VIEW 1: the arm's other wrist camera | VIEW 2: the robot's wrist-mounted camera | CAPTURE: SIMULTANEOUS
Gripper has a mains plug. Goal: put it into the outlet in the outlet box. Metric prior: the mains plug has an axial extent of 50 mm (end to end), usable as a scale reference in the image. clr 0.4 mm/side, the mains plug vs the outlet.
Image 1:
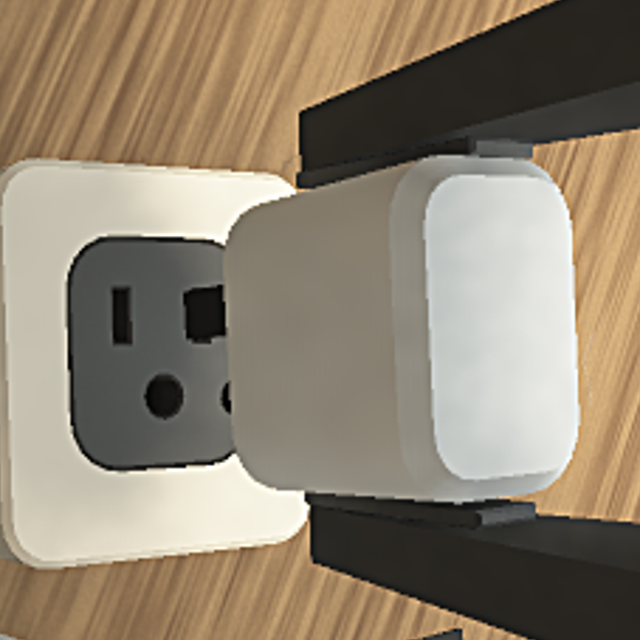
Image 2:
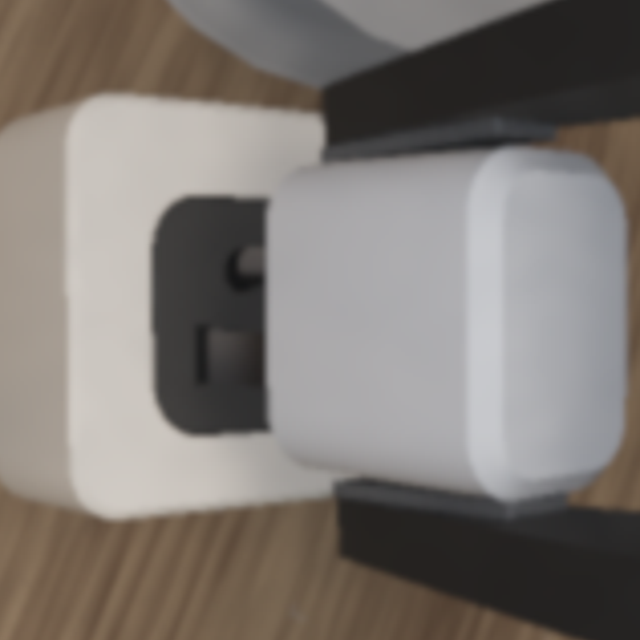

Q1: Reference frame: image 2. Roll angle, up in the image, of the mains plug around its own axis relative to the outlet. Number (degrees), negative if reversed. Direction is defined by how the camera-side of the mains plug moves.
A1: -1
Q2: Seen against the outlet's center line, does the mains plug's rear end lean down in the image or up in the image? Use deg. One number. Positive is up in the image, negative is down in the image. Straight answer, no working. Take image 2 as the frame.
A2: -1
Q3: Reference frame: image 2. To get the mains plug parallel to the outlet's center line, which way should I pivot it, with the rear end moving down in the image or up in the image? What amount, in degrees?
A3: up, 1°
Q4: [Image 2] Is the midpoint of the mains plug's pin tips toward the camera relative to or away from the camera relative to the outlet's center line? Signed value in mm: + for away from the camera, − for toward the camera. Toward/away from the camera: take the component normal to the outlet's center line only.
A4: -5.3
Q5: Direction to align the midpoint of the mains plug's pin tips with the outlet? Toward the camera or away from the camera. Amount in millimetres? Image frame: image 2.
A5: away, 5.3 mm
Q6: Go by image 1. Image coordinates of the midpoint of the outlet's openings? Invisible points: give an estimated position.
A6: (163, 353)
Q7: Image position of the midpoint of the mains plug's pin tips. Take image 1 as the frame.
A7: (231, 353)
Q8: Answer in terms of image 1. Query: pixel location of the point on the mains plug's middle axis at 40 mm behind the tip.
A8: (437, 333)
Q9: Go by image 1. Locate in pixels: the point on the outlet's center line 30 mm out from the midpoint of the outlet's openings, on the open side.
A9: (297, 345)
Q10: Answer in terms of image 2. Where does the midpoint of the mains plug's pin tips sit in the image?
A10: (252, 312)
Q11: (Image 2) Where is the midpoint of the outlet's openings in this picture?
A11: (244, 315)
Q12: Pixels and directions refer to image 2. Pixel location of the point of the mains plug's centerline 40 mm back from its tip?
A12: (493, 321)
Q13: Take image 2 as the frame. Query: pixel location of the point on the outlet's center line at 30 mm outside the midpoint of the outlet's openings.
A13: (399, 315)
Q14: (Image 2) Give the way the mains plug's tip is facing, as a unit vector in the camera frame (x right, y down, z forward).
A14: [-0.56, -0.10, 0.82]
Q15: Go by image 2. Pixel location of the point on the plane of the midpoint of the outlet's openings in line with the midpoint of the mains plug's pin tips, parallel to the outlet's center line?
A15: (211, 312)
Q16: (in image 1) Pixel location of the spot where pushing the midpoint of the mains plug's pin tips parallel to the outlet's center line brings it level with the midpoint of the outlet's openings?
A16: (195, 355)
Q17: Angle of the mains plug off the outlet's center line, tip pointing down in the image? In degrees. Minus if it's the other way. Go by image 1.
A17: 1
